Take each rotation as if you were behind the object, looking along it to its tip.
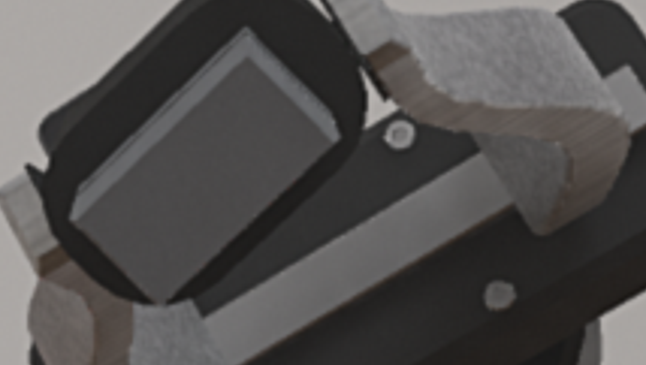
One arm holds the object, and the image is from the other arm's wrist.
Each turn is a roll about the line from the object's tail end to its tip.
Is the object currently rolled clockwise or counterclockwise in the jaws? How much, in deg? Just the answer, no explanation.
Clockwise, 12°
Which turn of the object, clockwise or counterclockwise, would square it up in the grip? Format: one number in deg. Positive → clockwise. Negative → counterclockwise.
-12
